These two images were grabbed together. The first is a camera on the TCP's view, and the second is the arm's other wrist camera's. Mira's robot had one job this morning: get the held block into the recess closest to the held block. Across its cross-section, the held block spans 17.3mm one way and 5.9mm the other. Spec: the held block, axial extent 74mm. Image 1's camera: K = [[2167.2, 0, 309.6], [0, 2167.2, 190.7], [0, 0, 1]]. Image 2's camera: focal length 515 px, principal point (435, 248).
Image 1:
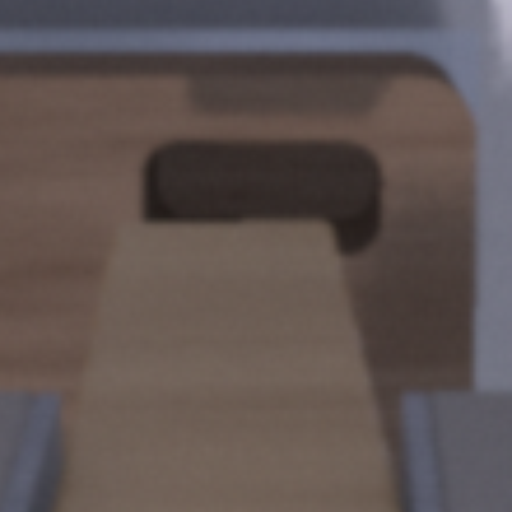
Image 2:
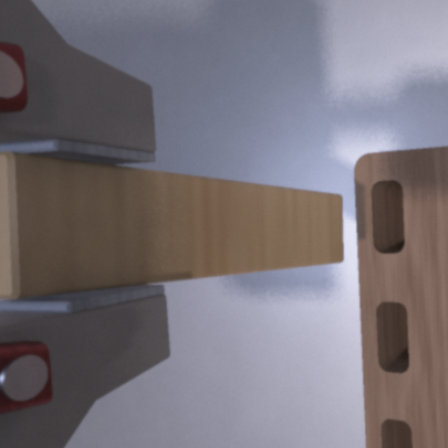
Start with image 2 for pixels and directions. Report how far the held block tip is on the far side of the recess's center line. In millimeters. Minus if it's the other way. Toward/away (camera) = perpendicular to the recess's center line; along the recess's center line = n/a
-0.1
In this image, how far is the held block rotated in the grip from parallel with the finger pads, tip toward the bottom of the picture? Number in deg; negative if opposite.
2
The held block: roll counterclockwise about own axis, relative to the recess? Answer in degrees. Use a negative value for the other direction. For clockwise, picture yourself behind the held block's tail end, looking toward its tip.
0
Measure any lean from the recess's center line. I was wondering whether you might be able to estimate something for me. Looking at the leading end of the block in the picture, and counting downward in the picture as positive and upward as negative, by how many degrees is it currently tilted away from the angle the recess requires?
+2°
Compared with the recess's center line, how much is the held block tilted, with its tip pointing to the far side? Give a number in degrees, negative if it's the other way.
2
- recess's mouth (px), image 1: (262, 198)
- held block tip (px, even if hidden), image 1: (223, 257)
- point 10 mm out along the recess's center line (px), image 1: (259, 216)
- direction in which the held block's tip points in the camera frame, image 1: [-0.04, -0.19, 0.98]
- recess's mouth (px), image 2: (387, 217)
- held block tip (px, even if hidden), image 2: (334, 228)
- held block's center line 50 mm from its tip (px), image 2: (169, 227)
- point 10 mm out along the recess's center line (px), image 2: (371, 217)
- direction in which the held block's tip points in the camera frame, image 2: [0.35, -0.03, 0.94]
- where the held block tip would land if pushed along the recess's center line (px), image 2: (388, 225)
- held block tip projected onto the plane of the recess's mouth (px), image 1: (235, 199)
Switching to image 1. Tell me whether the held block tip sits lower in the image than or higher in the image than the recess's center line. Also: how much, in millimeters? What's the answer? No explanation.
lower, 0.1 mm
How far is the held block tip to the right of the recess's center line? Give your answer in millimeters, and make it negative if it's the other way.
-2.4
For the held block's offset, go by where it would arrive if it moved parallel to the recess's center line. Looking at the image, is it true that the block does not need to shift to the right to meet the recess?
No
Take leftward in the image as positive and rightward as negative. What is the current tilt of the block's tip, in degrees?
2°
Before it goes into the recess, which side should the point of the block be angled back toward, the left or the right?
It should be angled back toward the right.
